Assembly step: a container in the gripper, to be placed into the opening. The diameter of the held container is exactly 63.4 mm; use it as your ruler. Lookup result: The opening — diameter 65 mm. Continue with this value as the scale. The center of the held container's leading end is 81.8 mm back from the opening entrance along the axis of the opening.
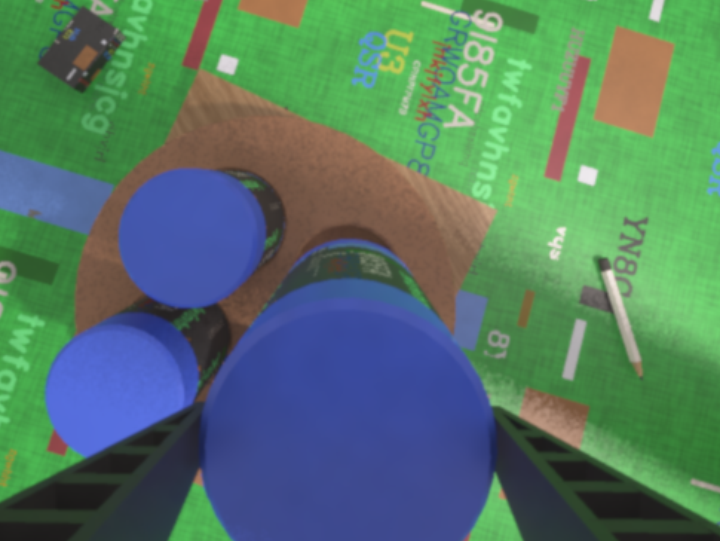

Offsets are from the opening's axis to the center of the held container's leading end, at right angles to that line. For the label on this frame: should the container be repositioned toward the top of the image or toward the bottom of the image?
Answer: Bottom
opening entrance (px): [346, 278]
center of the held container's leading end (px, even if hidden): [349, 310]
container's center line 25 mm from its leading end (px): [349, 327]
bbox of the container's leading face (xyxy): [282, 243, 416, 377]
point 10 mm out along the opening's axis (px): [346, 281]
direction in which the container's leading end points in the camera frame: [0.01, 0.00, 1.00]
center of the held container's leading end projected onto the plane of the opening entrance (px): [350, 274]
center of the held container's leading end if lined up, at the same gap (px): [344, 316]
